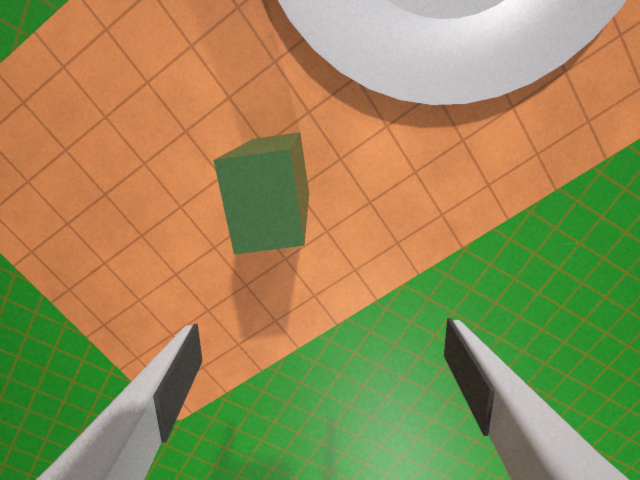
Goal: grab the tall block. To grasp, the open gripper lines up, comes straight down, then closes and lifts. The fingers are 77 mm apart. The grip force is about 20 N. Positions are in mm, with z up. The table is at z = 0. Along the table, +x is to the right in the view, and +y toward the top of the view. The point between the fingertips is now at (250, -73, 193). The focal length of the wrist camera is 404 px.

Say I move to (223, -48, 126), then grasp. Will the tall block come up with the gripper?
No
